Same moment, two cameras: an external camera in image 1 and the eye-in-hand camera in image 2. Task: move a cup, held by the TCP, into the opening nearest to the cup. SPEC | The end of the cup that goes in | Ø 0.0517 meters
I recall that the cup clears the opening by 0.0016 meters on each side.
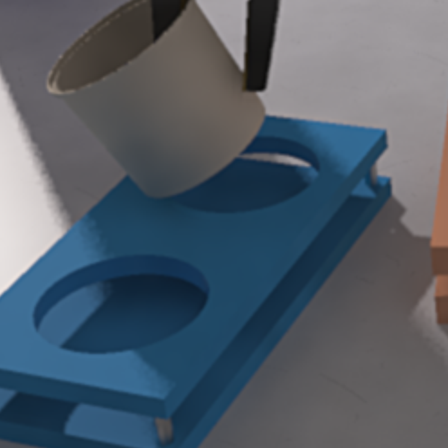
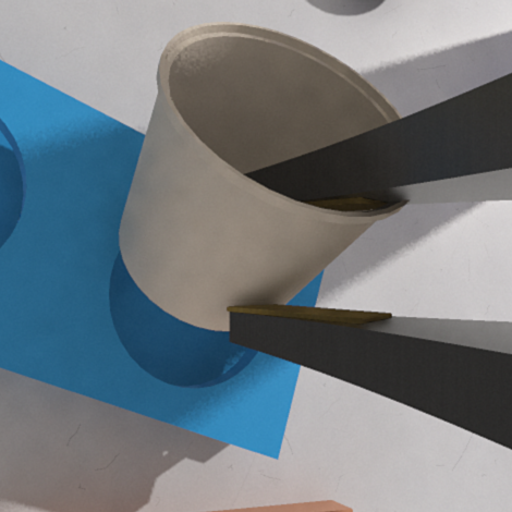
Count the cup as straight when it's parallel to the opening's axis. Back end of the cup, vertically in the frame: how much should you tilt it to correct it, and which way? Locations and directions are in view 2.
26°, down
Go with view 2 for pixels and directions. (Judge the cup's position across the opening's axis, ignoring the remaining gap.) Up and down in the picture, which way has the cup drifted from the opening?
Up
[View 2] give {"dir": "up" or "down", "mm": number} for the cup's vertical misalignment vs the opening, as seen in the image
{"dir": "up", "mm": 12.2}
